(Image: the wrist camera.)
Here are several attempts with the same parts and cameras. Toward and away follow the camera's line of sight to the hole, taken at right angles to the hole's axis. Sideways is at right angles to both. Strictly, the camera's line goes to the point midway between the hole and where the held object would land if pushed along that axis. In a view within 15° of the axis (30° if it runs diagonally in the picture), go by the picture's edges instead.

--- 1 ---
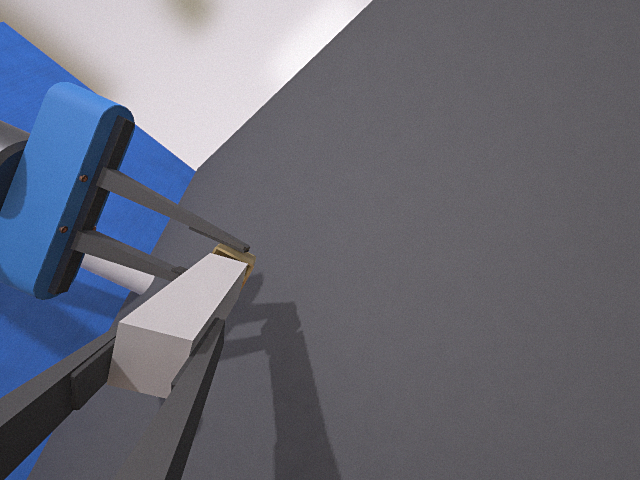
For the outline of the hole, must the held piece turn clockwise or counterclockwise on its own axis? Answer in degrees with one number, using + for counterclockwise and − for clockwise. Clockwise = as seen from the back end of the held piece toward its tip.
-13
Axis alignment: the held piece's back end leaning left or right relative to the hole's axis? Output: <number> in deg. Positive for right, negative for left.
-4
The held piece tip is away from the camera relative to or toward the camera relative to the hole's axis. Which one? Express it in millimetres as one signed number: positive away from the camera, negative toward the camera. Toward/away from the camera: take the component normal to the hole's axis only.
-0.2
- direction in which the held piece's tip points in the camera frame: [-0.04, -0.21, 0.98]

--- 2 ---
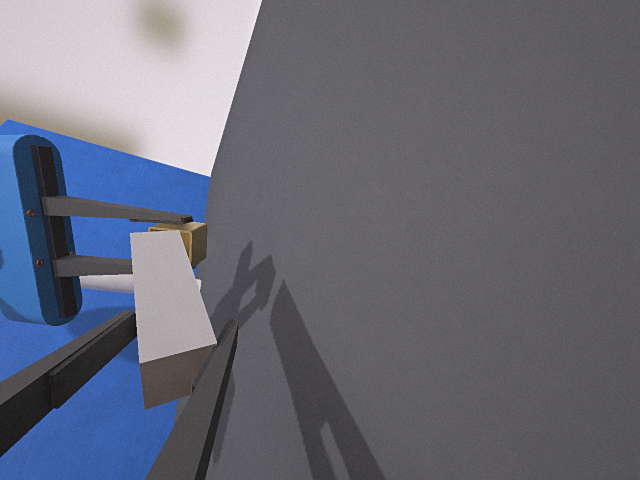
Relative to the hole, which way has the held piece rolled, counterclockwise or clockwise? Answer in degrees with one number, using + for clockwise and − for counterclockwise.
0
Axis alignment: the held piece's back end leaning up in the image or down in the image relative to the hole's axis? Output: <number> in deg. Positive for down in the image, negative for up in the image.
29
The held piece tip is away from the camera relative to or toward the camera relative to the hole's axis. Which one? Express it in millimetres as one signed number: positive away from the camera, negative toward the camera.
-4.7
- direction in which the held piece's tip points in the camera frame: [-0.50, -0.48, 0.72]

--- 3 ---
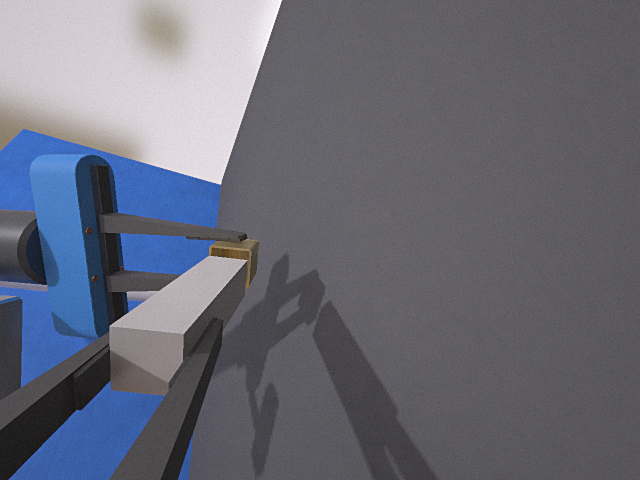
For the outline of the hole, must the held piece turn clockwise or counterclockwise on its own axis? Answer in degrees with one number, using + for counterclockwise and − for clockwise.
0
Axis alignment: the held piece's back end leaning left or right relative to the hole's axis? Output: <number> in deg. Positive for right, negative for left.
-2
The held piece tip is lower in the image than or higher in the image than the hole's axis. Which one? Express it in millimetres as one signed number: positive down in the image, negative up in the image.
2.1
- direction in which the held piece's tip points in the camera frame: [-0.01, -0.20, 0.98]

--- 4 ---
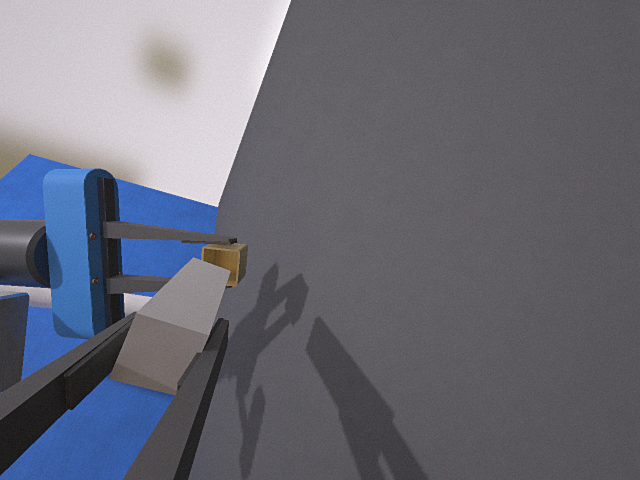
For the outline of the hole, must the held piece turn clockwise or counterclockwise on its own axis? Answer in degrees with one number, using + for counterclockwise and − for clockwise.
18
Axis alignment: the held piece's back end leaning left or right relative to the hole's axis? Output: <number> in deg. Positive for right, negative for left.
9
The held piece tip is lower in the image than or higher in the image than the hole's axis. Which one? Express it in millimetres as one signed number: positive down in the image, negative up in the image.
2.4
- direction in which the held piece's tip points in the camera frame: [-0.21, -0.14, 0.97]

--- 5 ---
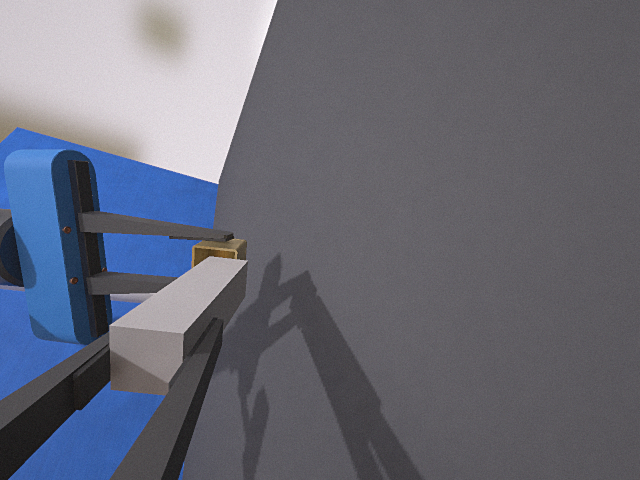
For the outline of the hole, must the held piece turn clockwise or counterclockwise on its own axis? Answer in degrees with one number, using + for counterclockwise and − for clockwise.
0
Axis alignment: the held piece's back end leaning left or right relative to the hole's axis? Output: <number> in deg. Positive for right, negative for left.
-2
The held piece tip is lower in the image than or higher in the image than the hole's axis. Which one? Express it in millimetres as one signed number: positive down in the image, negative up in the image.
4.8
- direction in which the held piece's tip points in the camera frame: [0.00, -0.20, 0.98]

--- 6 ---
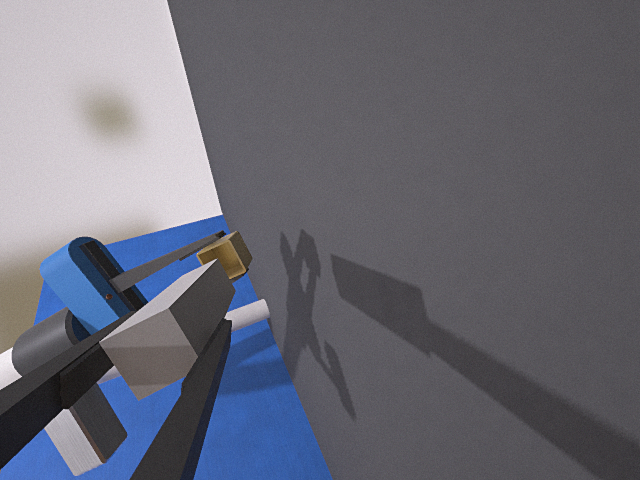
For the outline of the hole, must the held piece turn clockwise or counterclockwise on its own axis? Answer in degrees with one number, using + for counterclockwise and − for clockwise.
-1
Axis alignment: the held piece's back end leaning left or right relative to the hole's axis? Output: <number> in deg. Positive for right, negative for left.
6
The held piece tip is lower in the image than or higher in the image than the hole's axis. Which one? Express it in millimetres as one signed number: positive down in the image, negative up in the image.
2.5
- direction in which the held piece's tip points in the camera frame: [-0.16, -0.12, 0.98]

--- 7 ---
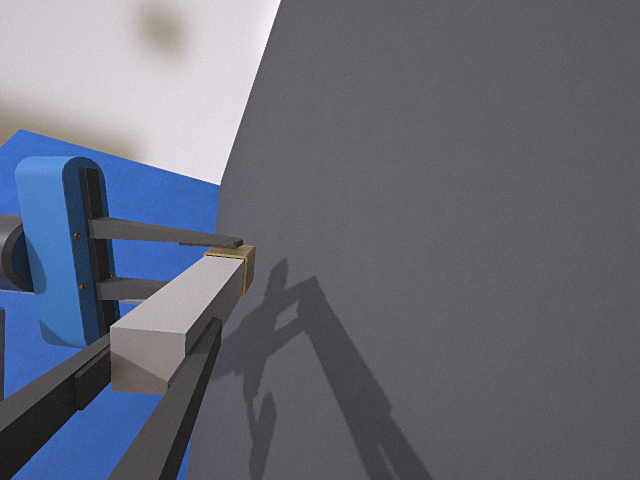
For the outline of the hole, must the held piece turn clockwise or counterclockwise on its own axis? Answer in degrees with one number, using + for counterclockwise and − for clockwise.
0
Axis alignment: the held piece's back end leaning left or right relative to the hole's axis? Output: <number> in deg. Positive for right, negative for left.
0
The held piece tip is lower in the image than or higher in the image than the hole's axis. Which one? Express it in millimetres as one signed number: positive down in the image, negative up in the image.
0.0
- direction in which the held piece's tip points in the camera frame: [-0.04, -0.21, 0.98]

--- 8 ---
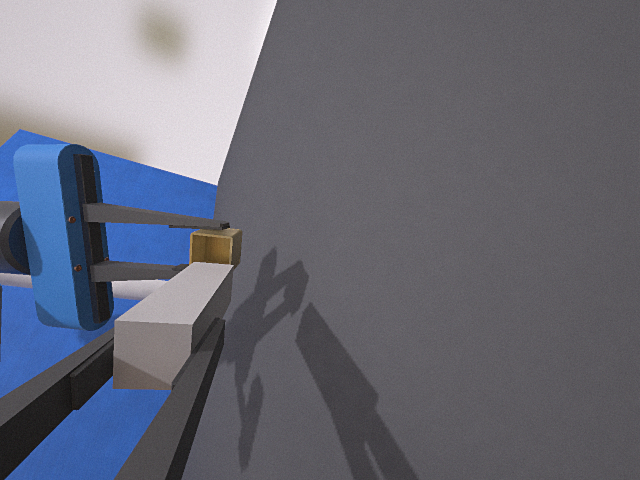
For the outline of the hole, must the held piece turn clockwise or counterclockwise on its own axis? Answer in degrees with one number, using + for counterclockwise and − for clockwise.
0
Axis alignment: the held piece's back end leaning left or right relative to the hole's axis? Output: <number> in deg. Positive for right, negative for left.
5
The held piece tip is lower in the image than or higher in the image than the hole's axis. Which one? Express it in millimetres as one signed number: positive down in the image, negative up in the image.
13.2
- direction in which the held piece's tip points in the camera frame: [-0.13, -0.14, 0.98]
